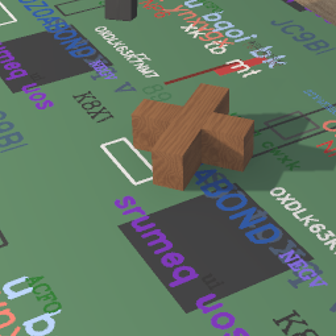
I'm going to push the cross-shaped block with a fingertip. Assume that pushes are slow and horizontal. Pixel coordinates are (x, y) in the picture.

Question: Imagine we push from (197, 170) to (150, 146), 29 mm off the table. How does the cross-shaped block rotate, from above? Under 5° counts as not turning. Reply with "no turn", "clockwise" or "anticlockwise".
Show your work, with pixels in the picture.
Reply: In the picture, it goes mostly left.
The center of mass is at (192, 134). Projected to the push's height, it's at (192, 121).
The push's line passes below the center of mass.
Pushing left, below the center of mass, turns it clockwise.
Answer: clockwise
